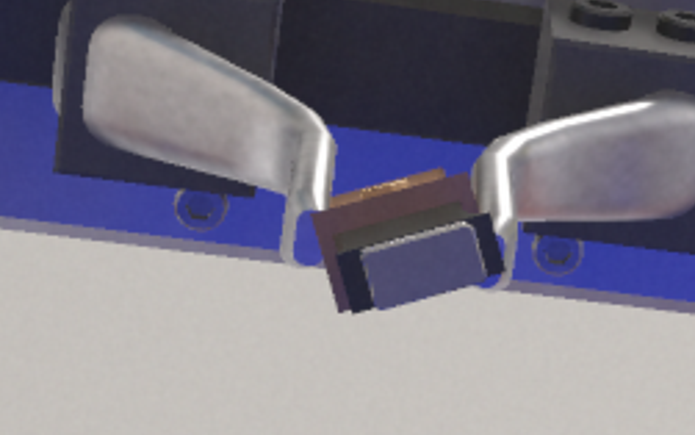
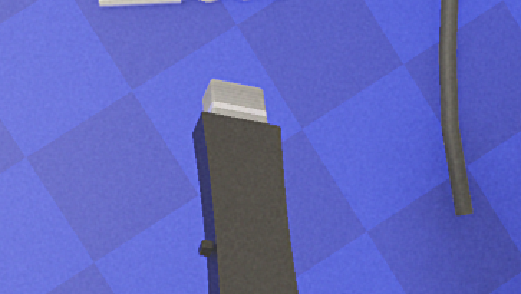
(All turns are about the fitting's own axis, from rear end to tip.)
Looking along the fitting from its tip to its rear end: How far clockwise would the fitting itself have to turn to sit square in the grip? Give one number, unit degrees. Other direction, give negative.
23
